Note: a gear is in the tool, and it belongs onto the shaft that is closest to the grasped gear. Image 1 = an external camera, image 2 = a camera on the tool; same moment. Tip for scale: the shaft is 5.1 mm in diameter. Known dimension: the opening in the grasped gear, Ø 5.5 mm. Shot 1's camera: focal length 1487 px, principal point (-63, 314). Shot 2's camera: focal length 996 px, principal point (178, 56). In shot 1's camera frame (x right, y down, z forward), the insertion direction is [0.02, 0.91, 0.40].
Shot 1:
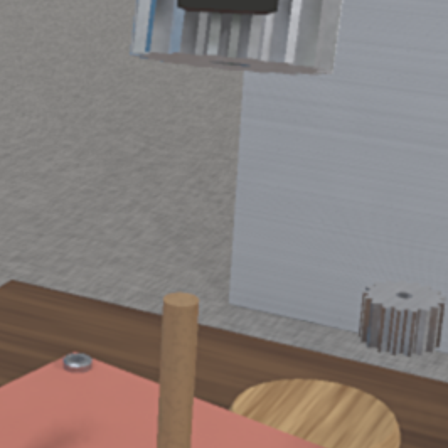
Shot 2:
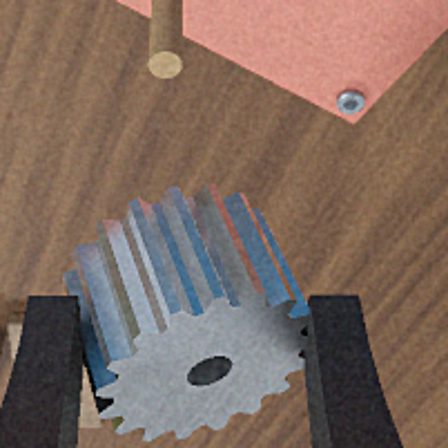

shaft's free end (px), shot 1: (181, 299)
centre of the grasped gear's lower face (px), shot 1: (230, 63)
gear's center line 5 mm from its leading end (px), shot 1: (235, 26)
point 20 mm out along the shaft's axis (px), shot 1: (188, 165)
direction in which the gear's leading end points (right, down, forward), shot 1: [-0.10, 0.99, 0.12]
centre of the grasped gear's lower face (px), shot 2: (167, 261)
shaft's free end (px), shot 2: (165, 65)
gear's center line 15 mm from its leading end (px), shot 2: (205, 360)
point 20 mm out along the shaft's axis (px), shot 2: (162, 155)
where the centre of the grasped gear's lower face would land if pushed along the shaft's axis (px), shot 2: (170, 90)
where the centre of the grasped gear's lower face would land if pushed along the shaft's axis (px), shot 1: (215, 299)
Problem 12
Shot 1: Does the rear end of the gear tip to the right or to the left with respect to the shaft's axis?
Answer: right
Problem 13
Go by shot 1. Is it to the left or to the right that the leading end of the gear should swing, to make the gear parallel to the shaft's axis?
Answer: right
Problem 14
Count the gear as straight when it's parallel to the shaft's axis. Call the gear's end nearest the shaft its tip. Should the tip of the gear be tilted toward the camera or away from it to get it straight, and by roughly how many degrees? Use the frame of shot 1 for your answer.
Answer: Away from the camera, 18.1°
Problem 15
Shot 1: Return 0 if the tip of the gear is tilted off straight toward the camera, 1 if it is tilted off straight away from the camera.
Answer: 0
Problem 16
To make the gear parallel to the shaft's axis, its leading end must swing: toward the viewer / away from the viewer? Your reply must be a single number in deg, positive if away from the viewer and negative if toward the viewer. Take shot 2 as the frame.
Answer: 2.6
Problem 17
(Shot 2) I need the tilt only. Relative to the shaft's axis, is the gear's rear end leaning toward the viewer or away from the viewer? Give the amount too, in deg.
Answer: away, 2.6°
